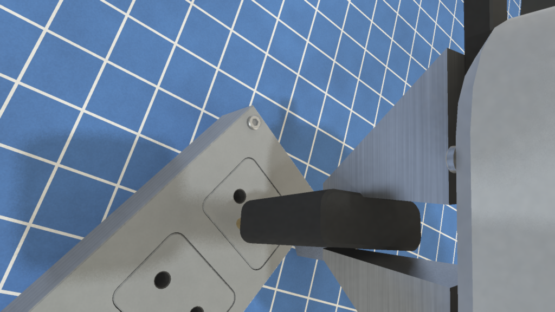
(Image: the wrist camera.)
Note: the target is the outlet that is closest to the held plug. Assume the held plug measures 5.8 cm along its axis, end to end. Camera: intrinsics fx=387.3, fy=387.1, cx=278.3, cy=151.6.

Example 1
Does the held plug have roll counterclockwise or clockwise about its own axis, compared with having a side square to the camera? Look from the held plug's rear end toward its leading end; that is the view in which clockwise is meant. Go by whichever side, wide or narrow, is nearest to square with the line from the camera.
Clockwise
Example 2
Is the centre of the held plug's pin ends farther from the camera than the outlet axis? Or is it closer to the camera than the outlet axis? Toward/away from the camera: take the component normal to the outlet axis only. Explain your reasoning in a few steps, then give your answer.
Leading end at [262, 225], outlet at [253, 213]
Gap along the axis ≈ 10.3 mm
Pushed straight in, it lands at [248, 223]
Its miss has a component of 3.8 px closer to the camera
Scale that way ≈ 2.07 px/mm
Offset = 3.8 / 2.07 = 1.8 mm
So: Closer
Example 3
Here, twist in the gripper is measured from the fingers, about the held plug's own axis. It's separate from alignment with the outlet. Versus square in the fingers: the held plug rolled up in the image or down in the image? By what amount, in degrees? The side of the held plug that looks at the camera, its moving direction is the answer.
Up, 8°
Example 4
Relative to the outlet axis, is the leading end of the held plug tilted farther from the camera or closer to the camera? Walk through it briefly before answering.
Leading end at [262, 225]
50 mm back along its center line: [355, 222]
If it were straight, that would be at [363, 235]
The difference has a component of 7.4 px closer to the camera
At about 2.43 px/mm, that's 7.4 / 2.43 = 3.0 mm
Its rear end leans asin(3.0 / 50) = 3° that way, so its leading end points farther from the camera
So: Farther
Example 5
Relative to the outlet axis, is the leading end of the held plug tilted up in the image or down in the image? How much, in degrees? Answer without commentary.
Down, 4°
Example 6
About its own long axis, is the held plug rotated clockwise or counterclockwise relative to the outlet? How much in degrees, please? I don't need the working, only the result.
Counterclockwise, 40°
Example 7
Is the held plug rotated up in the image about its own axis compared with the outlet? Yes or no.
No
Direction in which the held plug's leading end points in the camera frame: [-0.55, 0.17, 0.82]
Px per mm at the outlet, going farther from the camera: 2.1
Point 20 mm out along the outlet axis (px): [282, 215]
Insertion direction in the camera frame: [-0.60, 0.09, 0.80]
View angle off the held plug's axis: 31°
